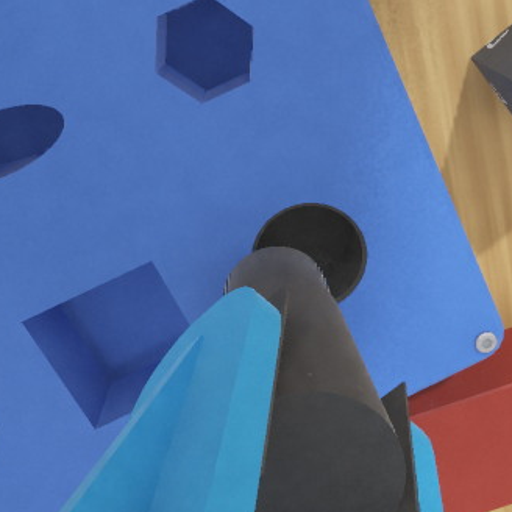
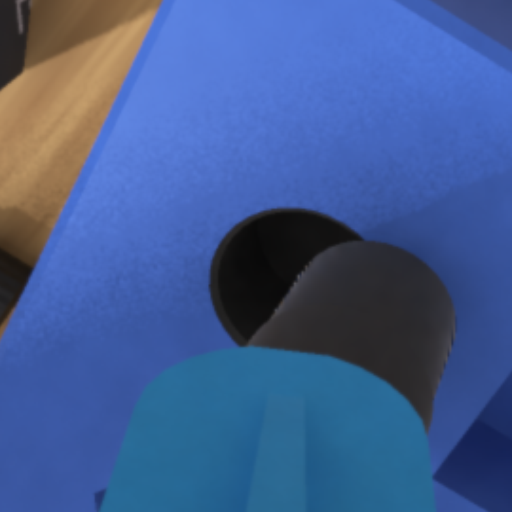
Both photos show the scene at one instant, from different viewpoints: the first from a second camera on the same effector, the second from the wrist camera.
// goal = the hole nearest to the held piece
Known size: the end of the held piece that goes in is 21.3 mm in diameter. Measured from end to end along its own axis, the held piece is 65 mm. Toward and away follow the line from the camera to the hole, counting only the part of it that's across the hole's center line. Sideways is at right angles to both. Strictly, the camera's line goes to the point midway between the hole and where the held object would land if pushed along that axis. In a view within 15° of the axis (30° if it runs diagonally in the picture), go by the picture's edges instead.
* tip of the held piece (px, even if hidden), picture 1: (276, 293)
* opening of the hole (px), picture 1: (310, 258)
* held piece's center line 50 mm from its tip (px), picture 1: (296, 420)
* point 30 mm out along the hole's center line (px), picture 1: (325, 320)
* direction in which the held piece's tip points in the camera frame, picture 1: [-0.19, -0.24, 0.95]
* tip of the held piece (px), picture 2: (374, 313)
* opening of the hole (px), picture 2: (298, 294)
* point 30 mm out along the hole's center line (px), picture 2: (226, 421)
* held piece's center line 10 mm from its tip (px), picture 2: (355, 352)
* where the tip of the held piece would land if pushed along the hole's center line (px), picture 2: (375, 311)
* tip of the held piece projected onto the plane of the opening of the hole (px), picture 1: (275, 292)

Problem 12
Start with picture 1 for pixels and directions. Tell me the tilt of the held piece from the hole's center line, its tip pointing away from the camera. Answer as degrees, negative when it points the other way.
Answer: 2.0

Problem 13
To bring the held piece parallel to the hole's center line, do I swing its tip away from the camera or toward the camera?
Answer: toward

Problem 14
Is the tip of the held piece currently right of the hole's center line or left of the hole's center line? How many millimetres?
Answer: left, 8.1 mm

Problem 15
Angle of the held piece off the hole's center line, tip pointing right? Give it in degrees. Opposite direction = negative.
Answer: -1.1

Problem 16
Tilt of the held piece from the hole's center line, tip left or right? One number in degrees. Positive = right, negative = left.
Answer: -1.1

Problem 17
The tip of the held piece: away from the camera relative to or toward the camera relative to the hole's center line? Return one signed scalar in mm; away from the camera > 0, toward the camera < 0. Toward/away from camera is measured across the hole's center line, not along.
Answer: 6.1

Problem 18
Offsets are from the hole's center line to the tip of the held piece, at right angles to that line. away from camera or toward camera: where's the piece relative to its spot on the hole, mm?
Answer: away from camera, 6.1 mm

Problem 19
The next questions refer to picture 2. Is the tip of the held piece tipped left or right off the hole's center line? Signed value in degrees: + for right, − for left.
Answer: 1.7
